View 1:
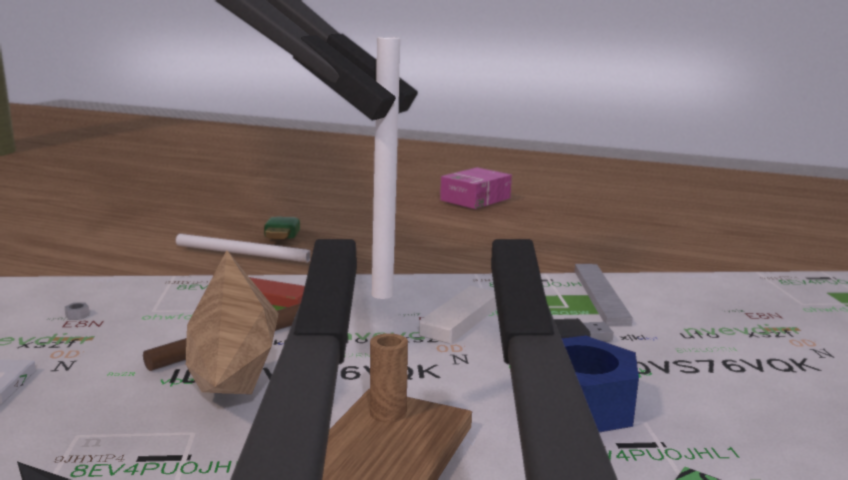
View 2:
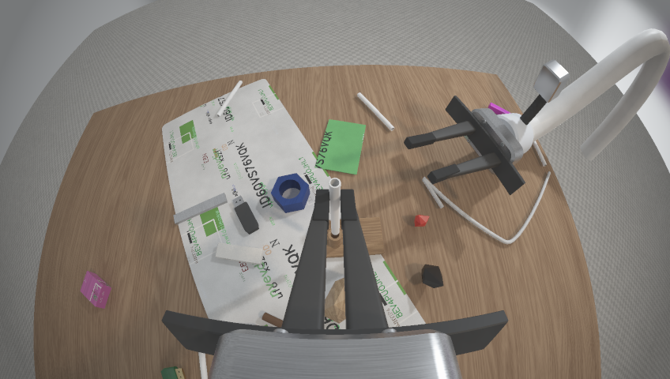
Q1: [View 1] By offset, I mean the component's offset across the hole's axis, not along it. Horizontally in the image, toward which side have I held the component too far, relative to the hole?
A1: The left.
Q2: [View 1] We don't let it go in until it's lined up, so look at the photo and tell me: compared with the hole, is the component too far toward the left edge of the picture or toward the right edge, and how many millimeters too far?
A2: Toward the left edge, 2.6 mm
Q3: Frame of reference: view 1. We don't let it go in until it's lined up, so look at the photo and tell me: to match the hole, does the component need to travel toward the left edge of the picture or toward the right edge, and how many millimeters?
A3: Toward the right edge, 2.6 mm
